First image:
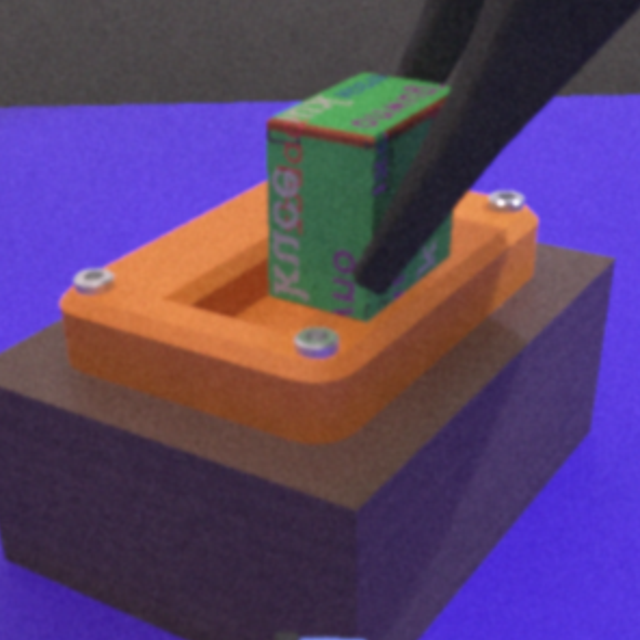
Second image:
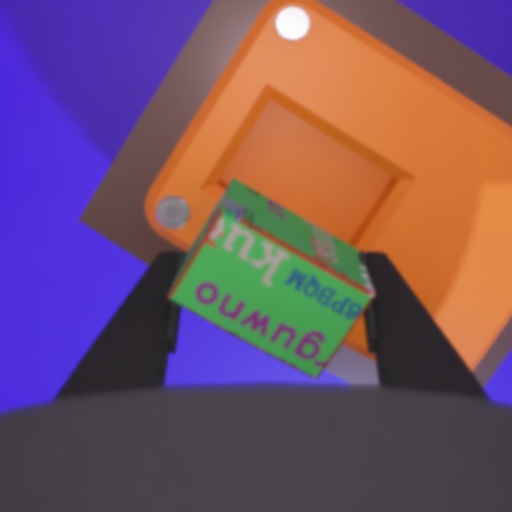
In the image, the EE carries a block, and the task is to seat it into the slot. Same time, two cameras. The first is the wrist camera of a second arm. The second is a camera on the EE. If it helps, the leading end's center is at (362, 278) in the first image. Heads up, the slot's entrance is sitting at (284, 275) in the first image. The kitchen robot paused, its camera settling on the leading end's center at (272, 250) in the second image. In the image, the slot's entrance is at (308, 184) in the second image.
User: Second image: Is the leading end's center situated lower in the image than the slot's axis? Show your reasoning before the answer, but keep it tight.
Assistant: Leading end at (272, 250), slot at (308, 184)
Gap along the axis ≈ 1.9 mm
Pushed straight in, it lands at (272, 247)
Its miss has a component of 63.2 px down in the image
Scale that way ≈ 5.84 px/mm
Offset = 63.2 / 5.84 = 10.8 mm
Final answer: Yes
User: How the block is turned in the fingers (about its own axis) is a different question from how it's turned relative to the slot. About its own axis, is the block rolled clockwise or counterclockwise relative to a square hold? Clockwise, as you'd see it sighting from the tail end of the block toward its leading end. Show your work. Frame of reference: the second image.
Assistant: Across its leading end, its midline runs from (212, 216) to (331, 283)
Square in the fingers, that would run from (203, 250) to (341, 250)
So it's rolled about 31° clockwise
Final answer: Clockwise
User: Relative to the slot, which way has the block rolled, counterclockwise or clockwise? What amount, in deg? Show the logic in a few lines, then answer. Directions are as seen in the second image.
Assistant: Across its leading end, its midline runs from (212, 216) to (331, 283)
Matched to the slot, that would run from (213, 214) to (330, 285)
So it's rolled about 1° counterclockwise
Final answer: 1 degree counterclockwise
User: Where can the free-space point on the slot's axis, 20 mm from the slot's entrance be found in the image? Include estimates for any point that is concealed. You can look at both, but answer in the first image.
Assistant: (279, 133)
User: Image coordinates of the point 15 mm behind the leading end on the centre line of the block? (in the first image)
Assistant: (365, 169)
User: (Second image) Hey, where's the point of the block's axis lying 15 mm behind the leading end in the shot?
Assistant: (271, 279)
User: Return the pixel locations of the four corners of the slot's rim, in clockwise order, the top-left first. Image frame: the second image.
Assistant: (270, 100), (401, 181), (345, 265), (215, 186)
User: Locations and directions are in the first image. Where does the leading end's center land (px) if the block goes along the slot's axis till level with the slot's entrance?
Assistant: (362, 291)
